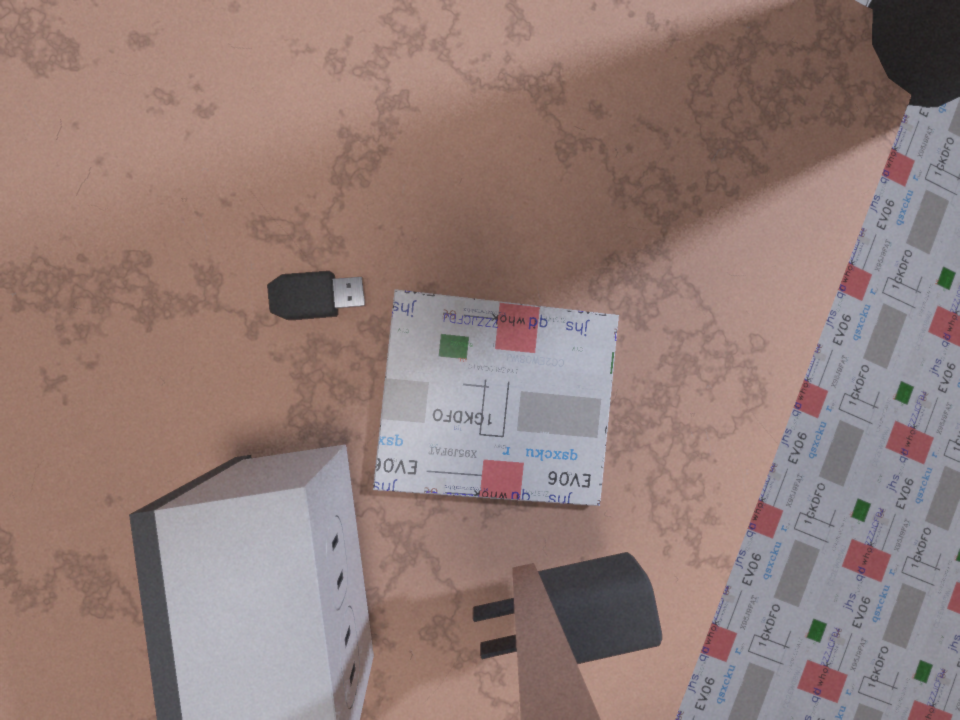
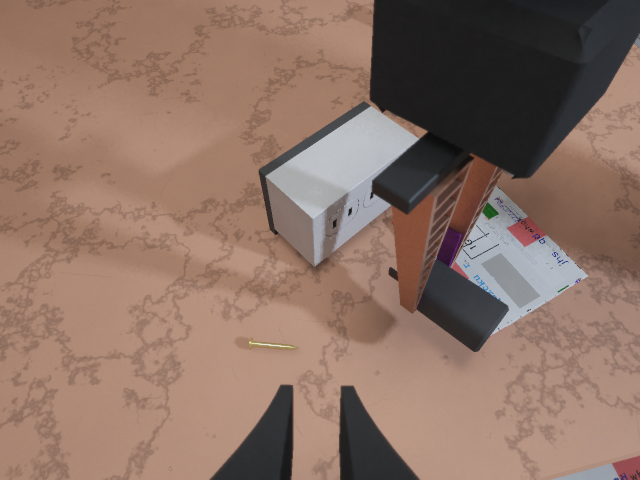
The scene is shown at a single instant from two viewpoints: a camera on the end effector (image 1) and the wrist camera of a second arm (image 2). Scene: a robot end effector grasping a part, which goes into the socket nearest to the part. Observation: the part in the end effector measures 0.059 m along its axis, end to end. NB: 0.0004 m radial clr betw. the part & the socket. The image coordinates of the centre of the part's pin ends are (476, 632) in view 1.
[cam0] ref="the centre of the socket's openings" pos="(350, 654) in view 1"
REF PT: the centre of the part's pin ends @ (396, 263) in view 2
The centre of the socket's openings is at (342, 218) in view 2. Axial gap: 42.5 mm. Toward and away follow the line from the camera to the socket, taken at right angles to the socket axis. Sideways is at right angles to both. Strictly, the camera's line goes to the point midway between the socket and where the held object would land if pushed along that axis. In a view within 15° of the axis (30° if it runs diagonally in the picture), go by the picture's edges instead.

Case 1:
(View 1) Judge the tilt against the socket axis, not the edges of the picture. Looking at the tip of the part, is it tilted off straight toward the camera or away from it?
Away
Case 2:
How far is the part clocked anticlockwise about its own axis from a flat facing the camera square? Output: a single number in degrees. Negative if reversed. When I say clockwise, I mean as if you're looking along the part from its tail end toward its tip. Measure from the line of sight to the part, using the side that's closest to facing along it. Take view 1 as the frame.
33
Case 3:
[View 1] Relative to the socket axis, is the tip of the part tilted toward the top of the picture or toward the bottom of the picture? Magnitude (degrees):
1 deg down
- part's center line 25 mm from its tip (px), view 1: (548, 616)
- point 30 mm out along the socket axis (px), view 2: (379, 249)
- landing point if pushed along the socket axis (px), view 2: (342, 216)
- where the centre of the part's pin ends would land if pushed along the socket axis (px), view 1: (349, 657)
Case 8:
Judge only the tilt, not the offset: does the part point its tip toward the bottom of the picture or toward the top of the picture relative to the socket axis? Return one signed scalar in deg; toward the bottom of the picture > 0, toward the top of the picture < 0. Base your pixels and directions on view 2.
6
